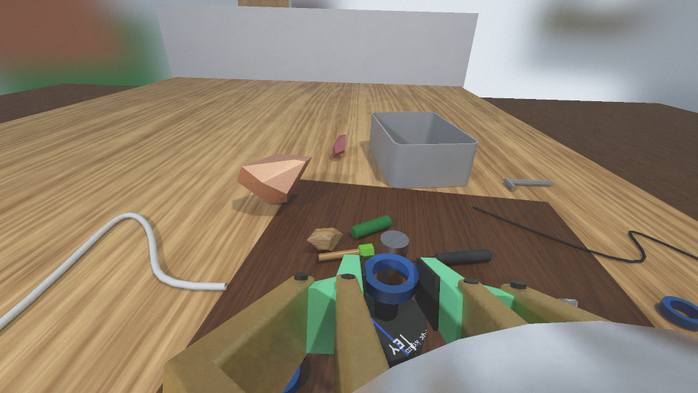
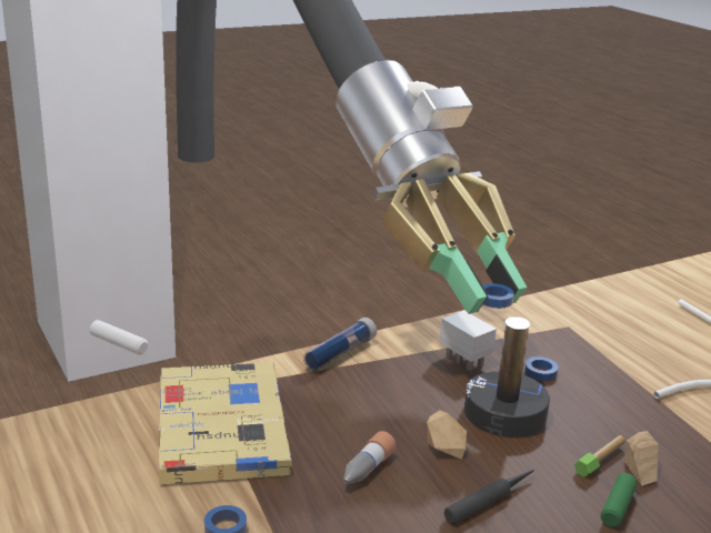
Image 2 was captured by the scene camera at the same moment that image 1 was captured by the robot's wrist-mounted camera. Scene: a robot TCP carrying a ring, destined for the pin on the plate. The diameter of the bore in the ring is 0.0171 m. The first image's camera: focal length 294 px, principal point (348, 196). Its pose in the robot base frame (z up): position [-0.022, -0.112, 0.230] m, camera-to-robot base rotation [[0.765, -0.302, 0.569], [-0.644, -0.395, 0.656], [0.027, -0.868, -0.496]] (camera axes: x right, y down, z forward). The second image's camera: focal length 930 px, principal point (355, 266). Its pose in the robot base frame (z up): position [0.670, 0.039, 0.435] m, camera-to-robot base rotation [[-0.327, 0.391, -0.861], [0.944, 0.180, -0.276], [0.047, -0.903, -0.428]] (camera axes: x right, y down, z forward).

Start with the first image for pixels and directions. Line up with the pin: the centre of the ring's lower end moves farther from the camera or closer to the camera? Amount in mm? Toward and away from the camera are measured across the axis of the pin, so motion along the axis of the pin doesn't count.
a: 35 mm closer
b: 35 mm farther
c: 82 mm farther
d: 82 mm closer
b

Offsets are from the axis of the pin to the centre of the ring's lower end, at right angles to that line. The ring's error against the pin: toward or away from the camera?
Toward

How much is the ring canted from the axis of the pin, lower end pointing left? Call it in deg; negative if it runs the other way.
0

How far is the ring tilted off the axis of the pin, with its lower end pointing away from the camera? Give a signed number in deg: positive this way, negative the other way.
0
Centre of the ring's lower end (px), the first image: (389, 282)
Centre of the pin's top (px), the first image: (394, 238)
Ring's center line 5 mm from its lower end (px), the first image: (390, 275)
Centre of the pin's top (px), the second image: (517, 323)
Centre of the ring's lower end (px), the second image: (495, 300)
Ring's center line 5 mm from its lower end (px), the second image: (495, 294)
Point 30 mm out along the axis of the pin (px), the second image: (522, 284)
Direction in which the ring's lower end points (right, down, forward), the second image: [-0.05, 0.90, 0.43]
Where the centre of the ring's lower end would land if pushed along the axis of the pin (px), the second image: (495, 300)
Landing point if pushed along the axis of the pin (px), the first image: (389, 283)

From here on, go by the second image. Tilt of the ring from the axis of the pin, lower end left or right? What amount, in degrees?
0°
